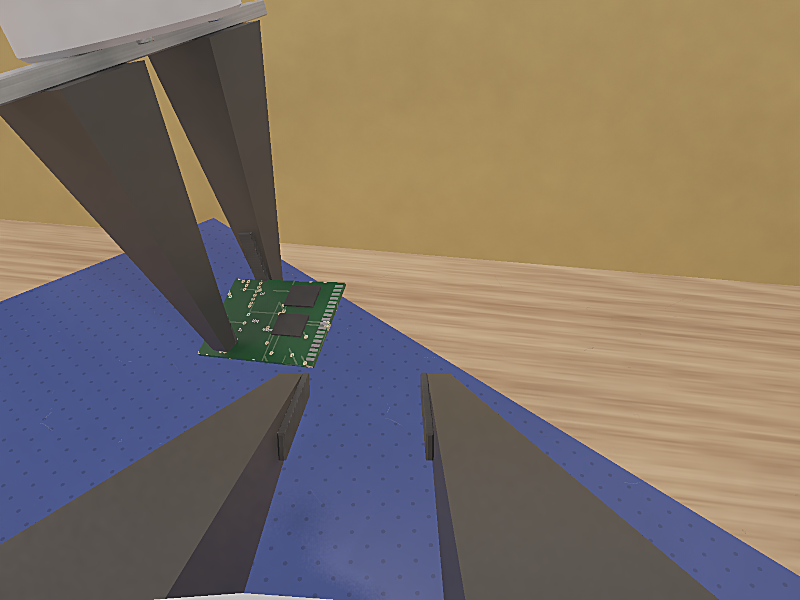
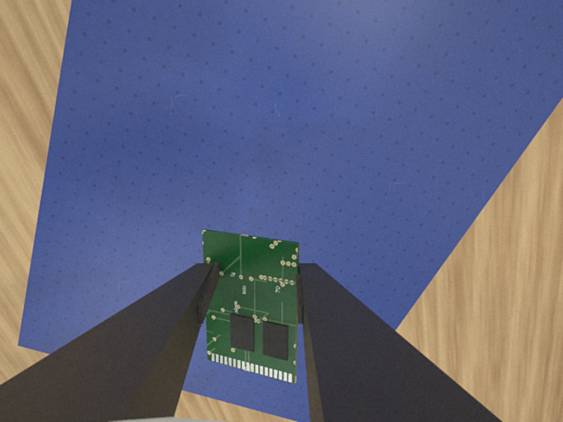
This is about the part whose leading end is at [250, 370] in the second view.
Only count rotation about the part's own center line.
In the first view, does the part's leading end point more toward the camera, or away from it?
toward
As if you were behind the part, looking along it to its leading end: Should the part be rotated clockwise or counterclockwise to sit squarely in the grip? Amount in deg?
22° counterclockwise
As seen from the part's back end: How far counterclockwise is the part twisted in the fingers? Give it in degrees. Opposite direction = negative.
-22
